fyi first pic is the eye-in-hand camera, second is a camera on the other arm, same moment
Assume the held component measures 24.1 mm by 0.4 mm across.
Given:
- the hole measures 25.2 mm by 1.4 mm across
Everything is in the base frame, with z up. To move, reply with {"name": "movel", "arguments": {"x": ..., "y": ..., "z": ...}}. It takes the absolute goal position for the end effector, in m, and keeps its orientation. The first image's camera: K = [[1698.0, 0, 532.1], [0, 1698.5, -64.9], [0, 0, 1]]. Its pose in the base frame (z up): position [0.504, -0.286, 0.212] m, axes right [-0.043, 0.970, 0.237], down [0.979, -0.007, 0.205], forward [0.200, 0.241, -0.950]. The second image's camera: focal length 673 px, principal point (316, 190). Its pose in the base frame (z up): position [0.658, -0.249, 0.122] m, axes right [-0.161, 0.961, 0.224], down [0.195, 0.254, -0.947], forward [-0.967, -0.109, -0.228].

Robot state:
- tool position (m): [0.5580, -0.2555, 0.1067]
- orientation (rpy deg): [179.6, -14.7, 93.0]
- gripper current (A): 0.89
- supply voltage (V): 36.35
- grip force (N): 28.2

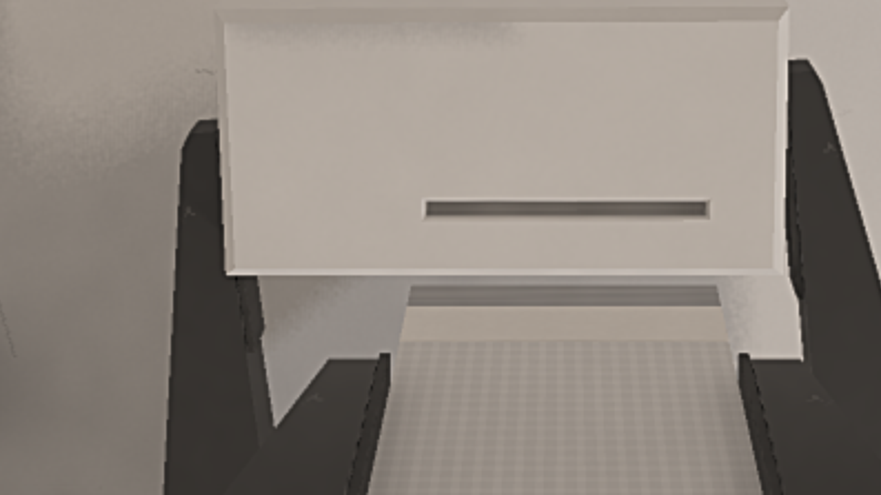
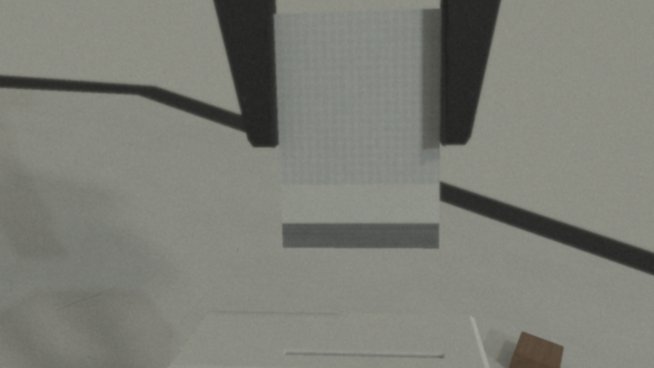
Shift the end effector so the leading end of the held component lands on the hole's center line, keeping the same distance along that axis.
{"name": "movel", "arguments": {"x": 0.5581, "y": -0.2553, "z": 0.1068}}
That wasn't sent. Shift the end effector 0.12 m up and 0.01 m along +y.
{"name": "movel", "arguments": {"x": 0.5580, "y": -0.2455, "z": 0.2267}}
